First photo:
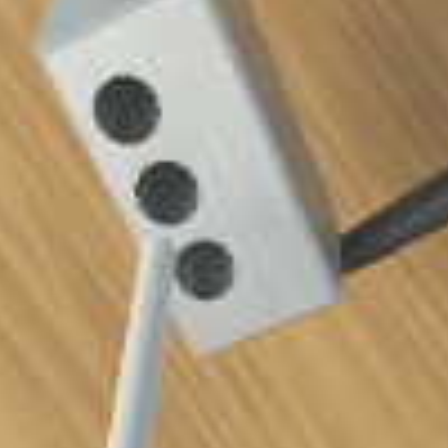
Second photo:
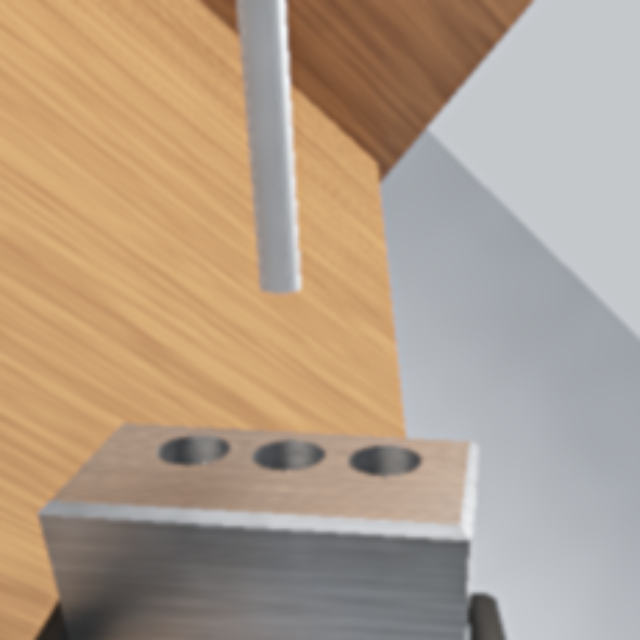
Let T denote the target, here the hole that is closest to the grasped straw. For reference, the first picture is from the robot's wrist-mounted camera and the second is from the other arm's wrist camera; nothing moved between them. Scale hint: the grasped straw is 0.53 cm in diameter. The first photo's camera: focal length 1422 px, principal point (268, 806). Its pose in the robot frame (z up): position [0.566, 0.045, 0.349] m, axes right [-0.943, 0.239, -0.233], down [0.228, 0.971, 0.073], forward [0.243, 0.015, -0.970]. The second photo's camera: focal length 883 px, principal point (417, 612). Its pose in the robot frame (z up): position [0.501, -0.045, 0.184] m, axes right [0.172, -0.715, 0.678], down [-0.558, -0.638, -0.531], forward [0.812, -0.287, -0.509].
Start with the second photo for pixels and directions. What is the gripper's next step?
It's lined up and straight, so push it straight in.
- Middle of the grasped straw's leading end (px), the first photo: (159, 252)
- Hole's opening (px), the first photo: (167, 193)
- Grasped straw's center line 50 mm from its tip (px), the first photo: (133, 422)
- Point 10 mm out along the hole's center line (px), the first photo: (163, 219)
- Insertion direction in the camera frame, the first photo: [0.01, -0.71, 0.70]
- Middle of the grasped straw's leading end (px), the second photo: (280, 287)
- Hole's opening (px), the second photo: (288, 455)
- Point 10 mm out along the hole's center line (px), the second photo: (283, 389)
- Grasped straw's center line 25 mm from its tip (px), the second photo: (264, 63)
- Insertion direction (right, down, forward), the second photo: [-0.02, 0.82, 0.57]
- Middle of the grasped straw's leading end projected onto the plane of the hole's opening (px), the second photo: (291, 456)
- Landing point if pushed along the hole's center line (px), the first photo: (168, 189)
